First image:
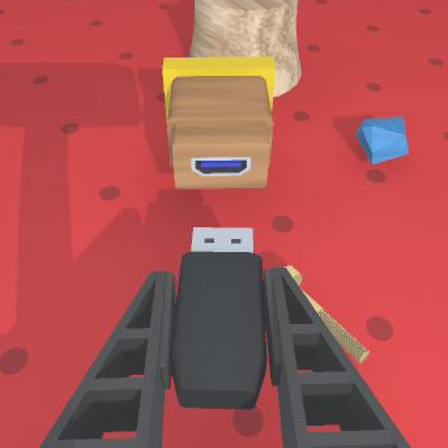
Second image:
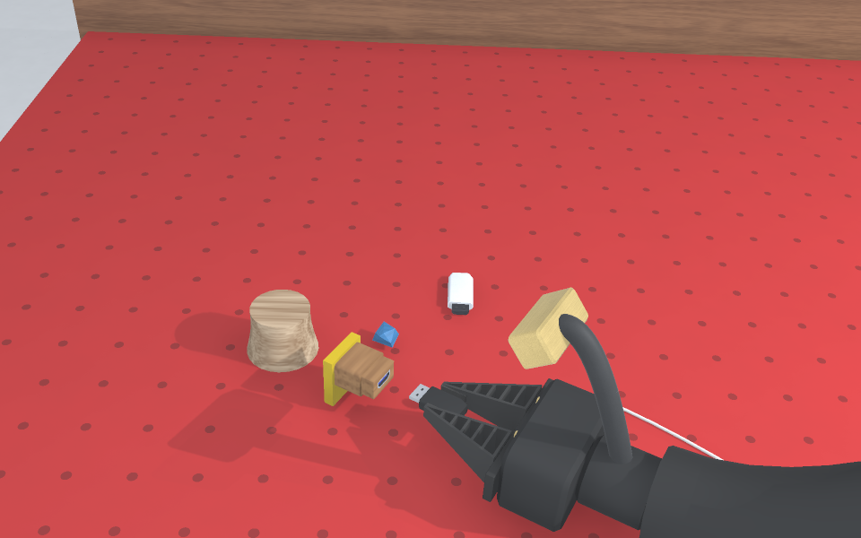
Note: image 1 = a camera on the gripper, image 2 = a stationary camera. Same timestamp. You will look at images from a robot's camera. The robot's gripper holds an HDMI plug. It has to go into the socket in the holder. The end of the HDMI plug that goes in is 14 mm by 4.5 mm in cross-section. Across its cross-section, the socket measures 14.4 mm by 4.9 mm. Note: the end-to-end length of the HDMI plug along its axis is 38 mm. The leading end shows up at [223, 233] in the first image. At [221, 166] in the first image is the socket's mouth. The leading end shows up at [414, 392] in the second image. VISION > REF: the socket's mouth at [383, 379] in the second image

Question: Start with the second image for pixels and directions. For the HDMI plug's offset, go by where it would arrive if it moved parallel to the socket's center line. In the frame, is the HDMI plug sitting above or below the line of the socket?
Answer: Above

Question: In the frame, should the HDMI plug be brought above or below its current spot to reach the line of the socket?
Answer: Below

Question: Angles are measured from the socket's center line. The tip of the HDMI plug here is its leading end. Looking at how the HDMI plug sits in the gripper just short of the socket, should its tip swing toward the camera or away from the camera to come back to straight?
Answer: Its tip should swing 3° toward the camera.

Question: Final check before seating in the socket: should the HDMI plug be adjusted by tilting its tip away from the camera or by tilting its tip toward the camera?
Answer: It should be adjusted by tilting its tip 3° toward the camera.

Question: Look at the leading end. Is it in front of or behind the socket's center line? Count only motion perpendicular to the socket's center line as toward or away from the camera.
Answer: in front
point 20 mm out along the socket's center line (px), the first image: [222, 221]
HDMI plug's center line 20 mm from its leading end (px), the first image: [220, 307]
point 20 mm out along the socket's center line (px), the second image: [408, 390]
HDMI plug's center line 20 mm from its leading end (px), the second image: [439, 403]
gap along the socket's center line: 24.9 mm
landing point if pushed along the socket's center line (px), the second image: [383, 378]
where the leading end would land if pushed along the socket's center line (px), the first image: [220, 163]

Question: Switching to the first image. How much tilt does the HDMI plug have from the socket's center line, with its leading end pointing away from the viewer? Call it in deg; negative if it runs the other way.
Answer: +2
